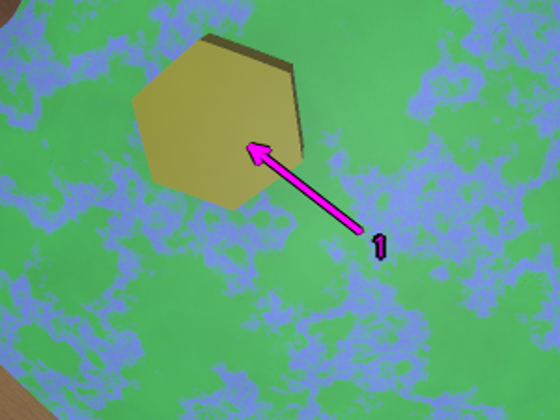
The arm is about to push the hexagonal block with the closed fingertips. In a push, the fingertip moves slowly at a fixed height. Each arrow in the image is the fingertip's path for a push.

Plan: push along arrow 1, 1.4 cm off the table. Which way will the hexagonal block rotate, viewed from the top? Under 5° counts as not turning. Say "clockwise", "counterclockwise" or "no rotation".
no rotation
